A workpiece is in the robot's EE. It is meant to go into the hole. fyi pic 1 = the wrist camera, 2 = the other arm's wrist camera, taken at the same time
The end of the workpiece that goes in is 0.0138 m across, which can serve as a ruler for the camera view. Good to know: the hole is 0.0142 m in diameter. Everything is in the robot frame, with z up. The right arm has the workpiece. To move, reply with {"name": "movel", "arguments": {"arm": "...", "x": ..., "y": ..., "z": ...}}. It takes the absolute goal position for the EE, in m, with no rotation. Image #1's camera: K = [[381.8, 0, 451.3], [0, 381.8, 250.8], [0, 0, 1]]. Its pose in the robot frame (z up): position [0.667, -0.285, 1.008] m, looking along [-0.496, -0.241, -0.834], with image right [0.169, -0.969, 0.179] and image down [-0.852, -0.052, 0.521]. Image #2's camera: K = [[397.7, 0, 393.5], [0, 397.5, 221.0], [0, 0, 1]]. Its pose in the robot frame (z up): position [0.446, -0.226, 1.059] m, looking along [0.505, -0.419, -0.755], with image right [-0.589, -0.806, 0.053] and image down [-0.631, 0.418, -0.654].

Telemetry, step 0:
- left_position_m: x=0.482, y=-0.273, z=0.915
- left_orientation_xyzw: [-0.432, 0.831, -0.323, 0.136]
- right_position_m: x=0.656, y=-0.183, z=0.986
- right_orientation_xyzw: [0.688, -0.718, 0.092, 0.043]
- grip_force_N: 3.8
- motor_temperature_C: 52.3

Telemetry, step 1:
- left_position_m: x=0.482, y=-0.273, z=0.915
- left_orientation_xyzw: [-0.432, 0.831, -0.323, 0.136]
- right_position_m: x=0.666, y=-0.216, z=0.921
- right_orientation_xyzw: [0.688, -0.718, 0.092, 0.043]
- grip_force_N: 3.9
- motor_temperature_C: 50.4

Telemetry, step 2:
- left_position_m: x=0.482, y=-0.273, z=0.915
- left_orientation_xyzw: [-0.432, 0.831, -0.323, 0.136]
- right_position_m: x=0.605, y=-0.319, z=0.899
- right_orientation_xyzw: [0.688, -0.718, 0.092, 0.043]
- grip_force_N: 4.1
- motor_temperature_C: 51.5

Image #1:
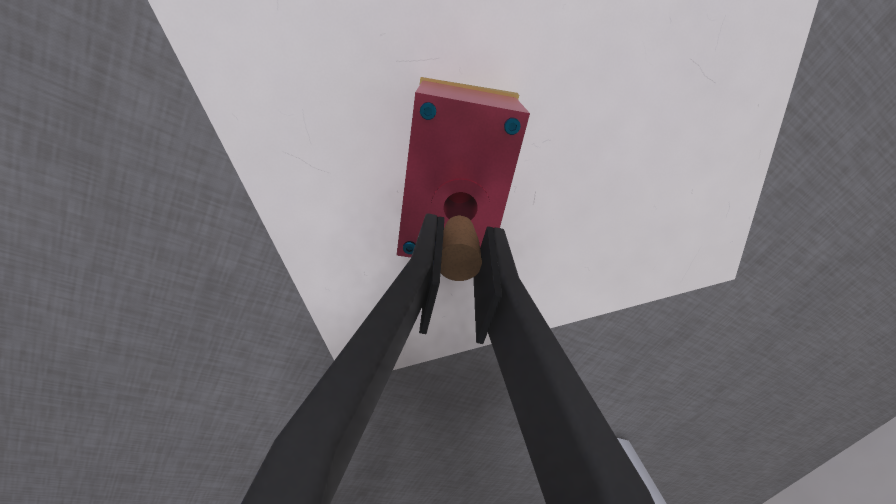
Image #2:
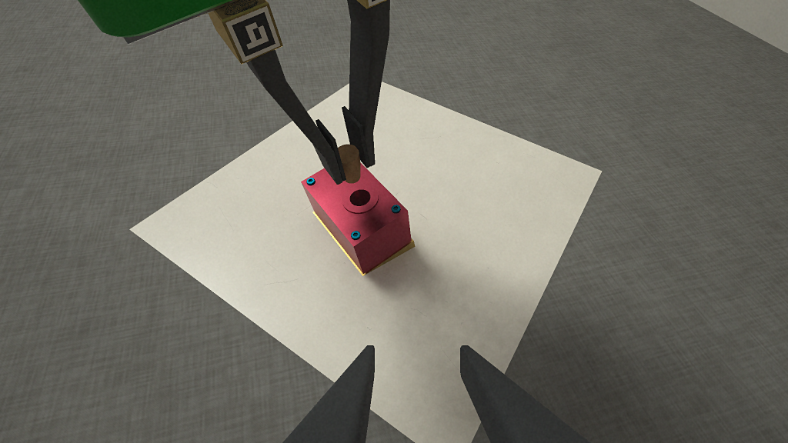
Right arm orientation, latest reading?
[0.688, -0.718, 0.092, 0.043]

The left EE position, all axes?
x=0.482, y=-0.273, z=0.915

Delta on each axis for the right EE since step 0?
x=-0.051, y=-0.136, z=-0.087

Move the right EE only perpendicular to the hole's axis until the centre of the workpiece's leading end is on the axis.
{"name": "movel", "arguments": {"arm": "right", "x": 0.604, "y": -0.320, "z": 0.899}}
